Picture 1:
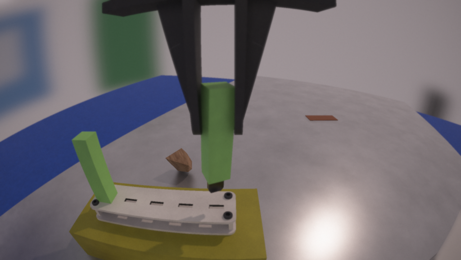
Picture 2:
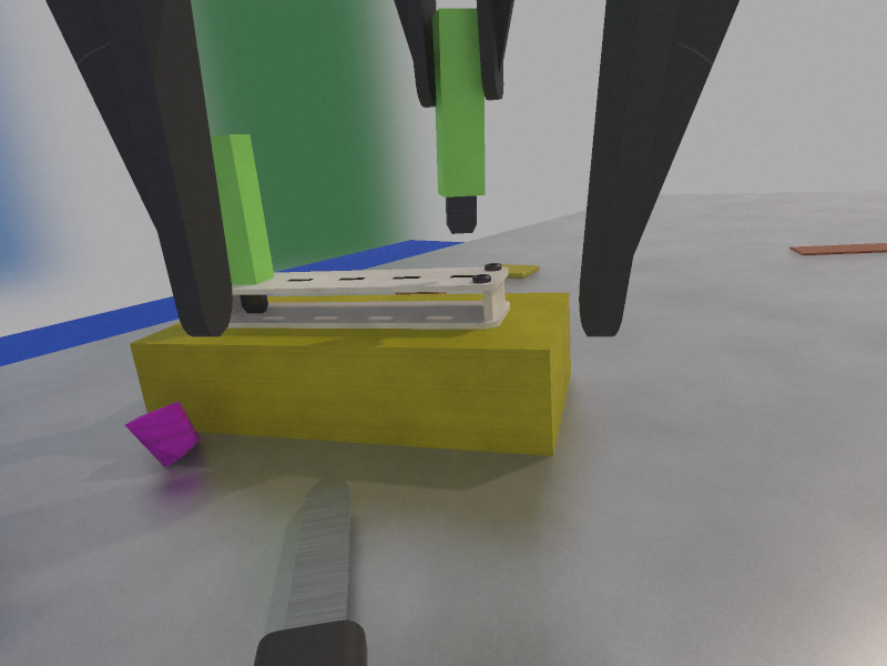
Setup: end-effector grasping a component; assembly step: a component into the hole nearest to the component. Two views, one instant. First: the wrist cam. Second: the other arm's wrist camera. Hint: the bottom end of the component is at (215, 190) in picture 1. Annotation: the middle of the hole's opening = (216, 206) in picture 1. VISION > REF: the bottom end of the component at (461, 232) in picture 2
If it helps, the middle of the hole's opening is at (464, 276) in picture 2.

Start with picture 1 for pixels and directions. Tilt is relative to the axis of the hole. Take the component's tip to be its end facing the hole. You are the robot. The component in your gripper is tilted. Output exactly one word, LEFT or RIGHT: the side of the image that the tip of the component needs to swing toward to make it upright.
RIGHT
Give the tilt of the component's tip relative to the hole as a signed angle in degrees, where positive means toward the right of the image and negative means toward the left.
-3°
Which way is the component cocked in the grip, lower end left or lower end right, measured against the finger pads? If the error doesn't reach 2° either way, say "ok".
Left
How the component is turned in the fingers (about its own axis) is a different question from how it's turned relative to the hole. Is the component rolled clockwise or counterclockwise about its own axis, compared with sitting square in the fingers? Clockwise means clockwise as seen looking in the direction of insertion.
Counterclockwise
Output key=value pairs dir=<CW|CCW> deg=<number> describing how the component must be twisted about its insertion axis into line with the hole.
dir=CW deg=26
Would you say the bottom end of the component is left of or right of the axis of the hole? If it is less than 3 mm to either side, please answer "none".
none
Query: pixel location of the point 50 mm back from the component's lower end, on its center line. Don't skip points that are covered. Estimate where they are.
(217, 120)
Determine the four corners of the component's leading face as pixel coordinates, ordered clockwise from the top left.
(209, 190), (219, 188), (221, 190), (210, 193)
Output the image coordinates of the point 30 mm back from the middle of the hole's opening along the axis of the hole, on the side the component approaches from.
(214, 173)
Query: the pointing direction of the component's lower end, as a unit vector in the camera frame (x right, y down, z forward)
[-0.06, 0.89, 0.45]
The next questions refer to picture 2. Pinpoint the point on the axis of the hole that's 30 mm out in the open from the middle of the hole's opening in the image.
(458, 190)
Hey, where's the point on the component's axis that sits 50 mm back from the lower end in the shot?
(458, 78)
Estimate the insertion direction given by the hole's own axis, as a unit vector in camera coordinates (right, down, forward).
[0.08, 0.95, 0.29]
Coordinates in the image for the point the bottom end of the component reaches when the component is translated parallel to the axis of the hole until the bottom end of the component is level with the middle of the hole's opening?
(465, 276)
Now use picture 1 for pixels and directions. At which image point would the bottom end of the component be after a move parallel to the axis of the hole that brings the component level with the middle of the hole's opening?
(216, 206)
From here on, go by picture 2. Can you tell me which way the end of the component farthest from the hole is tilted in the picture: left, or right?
Right
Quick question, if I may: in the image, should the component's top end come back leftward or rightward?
It should come back 3° leftward.
